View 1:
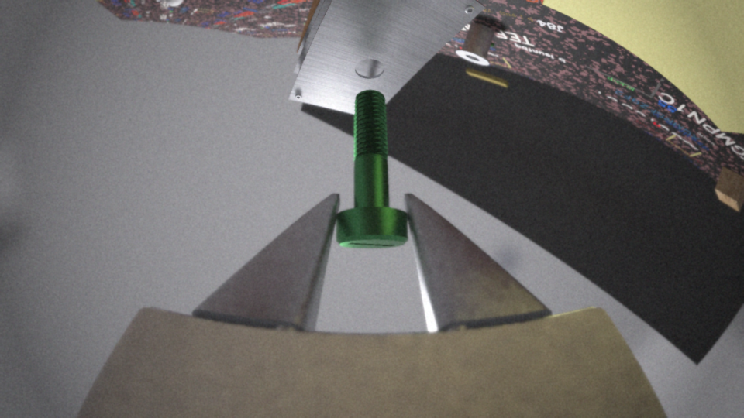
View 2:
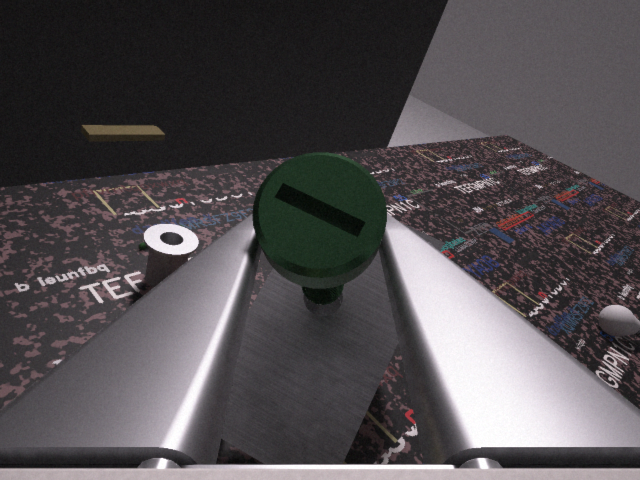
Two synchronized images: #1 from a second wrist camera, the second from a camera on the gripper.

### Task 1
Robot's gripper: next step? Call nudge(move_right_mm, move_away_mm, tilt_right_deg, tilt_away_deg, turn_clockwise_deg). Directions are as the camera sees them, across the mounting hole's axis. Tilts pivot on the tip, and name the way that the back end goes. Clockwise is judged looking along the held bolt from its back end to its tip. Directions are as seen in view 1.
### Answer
nudge(0.1, 0.0, 0, 0, 0)
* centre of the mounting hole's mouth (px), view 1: [369, 69]
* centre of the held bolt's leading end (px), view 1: [370, 98]
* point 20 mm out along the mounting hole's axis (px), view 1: [370, 96]
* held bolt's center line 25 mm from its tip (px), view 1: [370, 139]
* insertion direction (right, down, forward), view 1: [-0.02, -0.96, 0.26]
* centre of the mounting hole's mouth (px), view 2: [323, 296]
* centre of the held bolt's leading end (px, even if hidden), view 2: [322, 284]
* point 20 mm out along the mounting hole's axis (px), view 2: [322, 285]
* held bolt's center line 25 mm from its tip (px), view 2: [321, 267]
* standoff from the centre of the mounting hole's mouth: 21.6 mm
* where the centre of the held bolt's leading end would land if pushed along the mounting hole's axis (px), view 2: [323, 296]
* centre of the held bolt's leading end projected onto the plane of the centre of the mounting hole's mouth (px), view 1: [369, 69]
